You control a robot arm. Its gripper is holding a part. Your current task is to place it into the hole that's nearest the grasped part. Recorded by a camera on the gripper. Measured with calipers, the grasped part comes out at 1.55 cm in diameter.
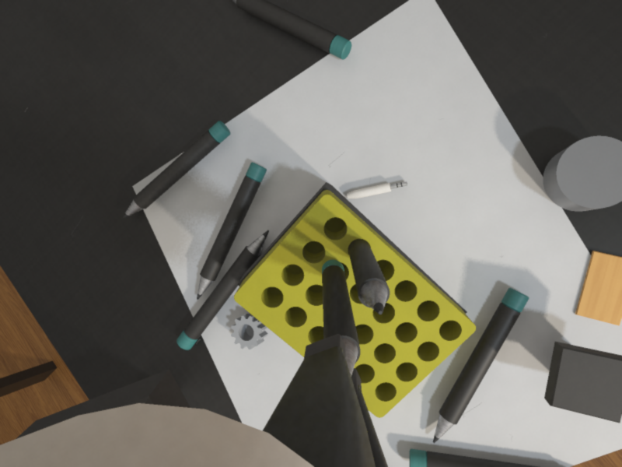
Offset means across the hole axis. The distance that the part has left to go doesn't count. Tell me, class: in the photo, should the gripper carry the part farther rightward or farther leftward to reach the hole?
It should carry it farther rightward.
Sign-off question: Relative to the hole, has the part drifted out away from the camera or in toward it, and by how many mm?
In toward the camera, 3.5 mm
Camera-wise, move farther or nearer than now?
Farther
